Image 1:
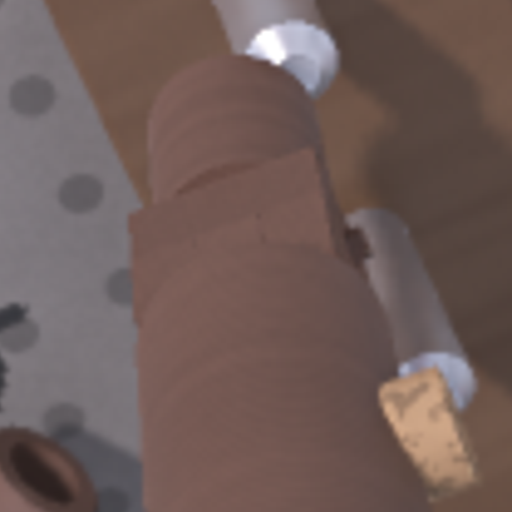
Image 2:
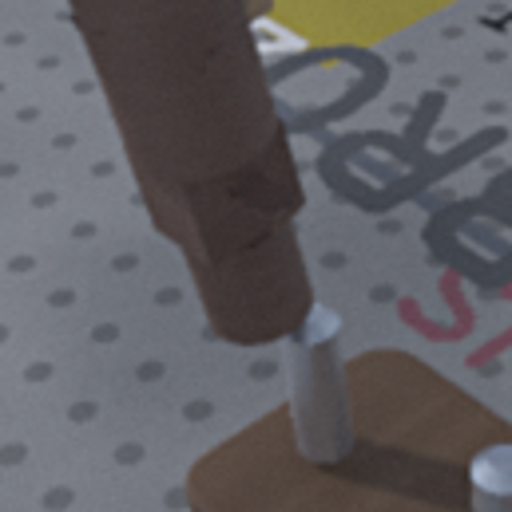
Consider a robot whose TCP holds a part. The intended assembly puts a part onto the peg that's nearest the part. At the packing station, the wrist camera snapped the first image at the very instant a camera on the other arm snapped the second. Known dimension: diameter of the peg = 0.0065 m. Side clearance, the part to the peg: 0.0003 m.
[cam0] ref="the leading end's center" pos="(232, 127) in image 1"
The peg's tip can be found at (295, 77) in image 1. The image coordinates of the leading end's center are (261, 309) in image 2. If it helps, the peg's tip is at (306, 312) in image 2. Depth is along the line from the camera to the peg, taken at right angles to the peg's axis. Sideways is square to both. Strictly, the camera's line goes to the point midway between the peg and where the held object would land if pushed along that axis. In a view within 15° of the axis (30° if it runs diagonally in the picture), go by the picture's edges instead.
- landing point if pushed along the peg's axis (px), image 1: (223, 100)
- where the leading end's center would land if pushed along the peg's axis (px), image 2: (266, 333)
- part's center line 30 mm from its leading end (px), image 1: (275, 432)
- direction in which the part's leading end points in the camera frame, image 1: [0.01, -0.39, 0.92]
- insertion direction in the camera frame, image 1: [-0.11, -0.38, 0.92]

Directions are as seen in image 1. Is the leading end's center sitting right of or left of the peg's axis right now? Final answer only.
left

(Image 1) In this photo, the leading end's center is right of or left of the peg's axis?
left
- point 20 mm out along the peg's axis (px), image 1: (367, 251)
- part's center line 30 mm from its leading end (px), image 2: (181, 70)
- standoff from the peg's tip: 3 mm
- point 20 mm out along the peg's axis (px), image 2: (283, 159)

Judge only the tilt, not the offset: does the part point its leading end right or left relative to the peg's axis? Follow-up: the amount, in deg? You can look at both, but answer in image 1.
right, 6°

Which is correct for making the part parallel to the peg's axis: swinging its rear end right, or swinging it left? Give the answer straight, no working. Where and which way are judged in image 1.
right
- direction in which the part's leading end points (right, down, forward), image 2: [0.13, 0.68, 0.73]

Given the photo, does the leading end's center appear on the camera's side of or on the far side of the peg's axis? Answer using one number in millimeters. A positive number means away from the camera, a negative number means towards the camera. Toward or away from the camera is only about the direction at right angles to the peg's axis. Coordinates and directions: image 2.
-2
